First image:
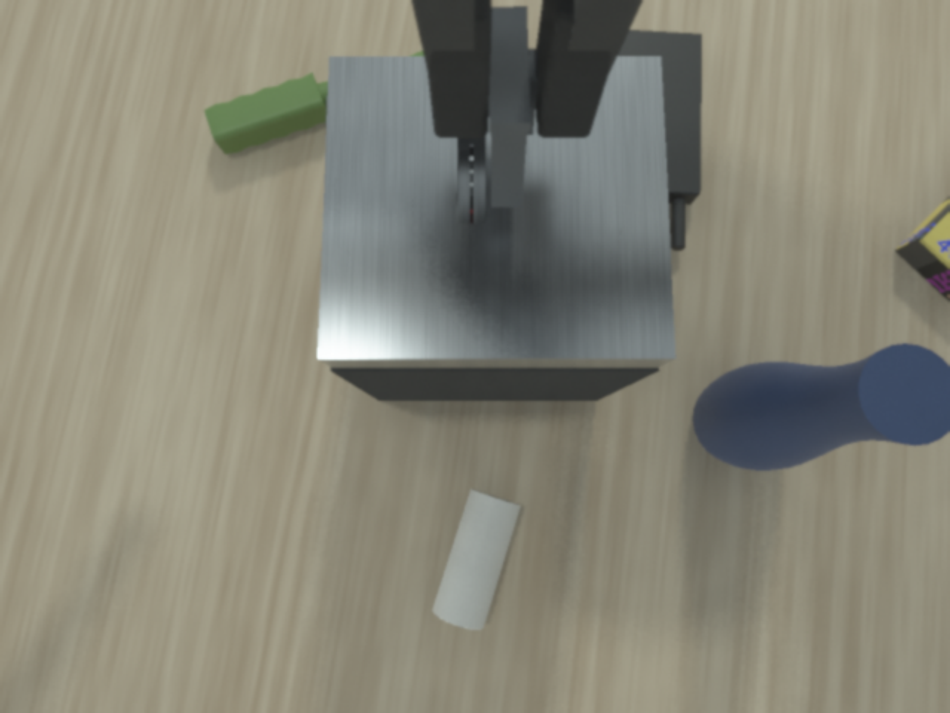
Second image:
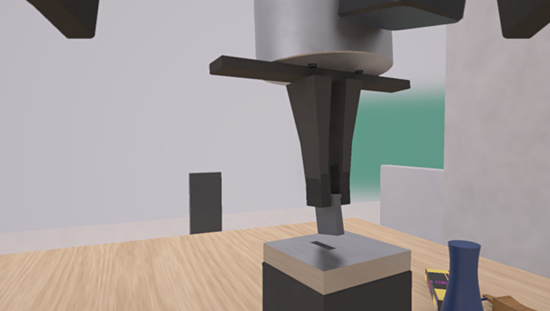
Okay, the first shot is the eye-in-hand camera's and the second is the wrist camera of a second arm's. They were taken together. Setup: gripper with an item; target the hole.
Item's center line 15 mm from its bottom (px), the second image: [327, 208]
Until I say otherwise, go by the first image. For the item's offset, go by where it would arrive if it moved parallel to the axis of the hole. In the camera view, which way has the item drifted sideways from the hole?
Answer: To the right
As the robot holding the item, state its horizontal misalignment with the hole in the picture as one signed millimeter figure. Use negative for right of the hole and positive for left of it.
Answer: -6 mm
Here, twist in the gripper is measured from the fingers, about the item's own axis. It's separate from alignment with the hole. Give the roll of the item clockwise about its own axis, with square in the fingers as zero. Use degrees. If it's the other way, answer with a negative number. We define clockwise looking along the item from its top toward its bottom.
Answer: 0.1
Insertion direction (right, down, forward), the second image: [0.00, 1.00, 0.05]
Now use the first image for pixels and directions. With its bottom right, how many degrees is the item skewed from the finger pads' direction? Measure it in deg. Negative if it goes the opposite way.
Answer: 1.6
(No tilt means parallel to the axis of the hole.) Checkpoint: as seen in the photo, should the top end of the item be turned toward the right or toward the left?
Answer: right
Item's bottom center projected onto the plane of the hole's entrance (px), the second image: [330, 243]
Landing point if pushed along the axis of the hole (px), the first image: [504, 175]
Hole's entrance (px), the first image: [471, 174]
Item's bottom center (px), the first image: [505, 161]
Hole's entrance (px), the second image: [322, 245]
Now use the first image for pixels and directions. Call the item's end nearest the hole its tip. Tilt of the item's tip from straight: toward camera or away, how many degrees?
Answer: Toward, 8.6°
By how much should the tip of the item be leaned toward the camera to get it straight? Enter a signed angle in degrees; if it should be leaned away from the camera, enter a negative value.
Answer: -8.6°
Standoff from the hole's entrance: 6 mm
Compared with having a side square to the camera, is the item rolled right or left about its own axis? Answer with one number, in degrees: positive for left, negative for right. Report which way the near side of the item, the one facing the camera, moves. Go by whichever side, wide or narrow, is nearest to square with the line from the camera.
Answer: -2.2
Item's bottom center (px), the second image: [330, 234]
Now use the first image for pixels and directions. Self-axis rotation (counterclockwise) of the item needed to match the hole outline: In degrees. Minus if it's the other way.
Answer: 0.0
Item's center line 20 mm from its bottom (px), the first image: [508, 77]
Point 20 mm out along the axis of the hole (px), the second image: [322, 210]
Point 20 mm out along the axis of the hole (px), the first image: [470, 115]
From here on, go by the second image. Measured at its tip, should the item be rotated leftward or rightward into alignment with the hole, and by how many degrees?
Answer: Leftward, 6.7°
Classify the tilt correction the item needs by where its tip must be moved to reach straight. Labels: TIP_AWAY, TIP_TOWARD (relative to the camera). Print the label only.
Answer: TIP_AWAY
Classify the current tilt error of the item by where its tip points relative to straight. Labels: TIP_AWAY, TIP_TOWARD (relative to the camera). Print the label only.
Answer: TIP_TOWARD
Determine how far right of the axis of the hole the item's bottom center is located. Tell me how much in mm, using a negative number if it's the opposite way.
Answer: 5
